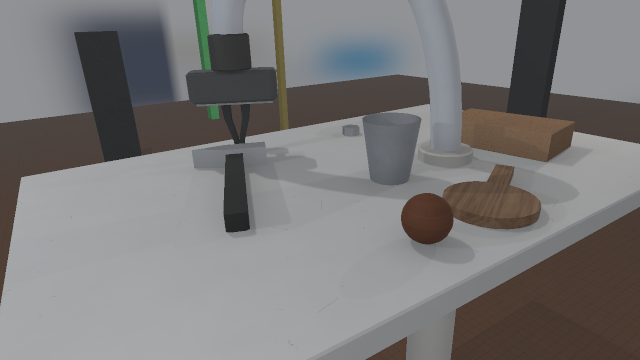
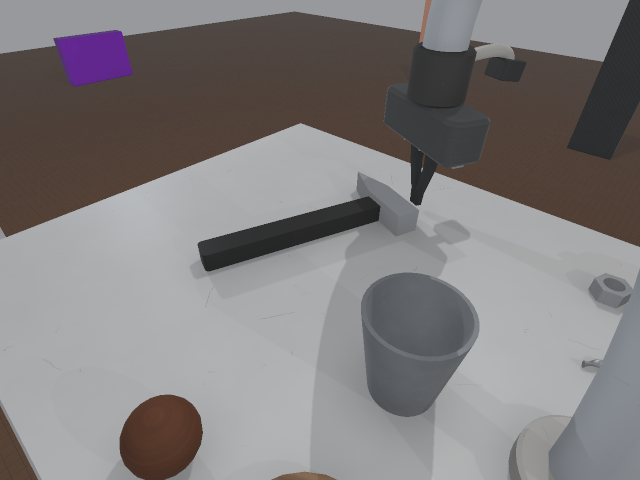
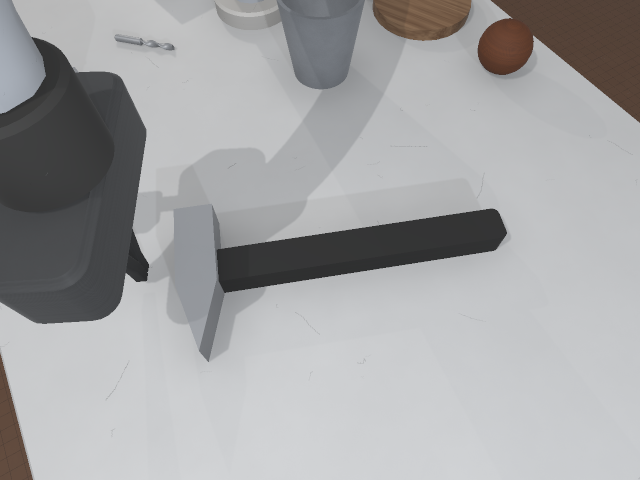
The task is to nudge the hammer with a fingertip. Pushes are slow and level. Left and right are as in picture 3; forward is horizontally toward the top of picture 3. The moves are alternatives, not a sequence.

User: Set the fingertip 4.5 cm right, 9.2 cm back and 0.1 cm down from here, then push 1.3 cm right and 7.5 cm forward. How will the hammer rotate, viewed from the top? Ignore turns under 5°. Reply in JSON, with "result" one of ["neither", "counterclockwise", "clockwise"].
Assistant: {"result": "counterclockwise"}

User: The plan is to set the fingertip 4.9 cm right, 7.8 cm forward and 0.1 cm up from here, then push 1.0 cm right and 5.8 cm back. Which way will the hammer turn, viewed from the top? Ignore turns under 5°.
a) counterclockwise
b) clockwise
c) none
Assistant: c

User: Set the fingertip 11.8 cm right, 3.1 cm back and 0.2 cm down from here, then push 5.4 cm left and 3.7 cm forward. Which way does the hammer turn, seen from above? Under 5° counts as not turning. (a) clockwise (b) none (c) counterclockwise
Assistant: c
